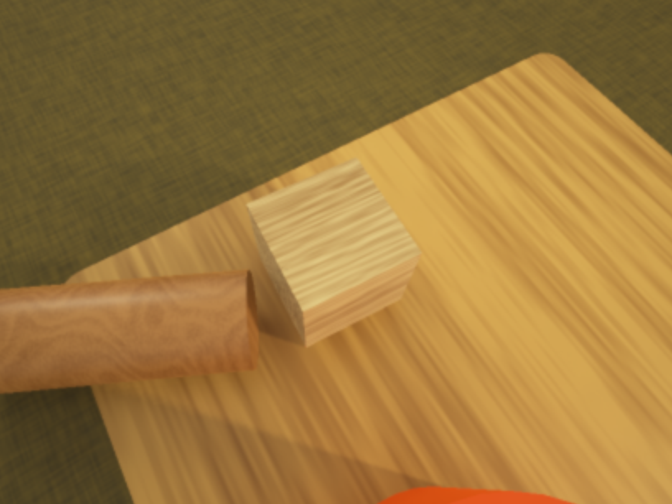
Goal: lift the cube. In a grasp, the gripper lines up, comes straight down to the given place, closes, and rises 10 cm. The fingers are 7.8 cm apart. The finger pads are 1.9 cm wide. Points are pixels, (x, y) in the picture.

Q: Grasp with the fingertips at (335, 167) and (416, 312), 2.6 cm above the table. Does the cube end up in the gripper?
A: Yes
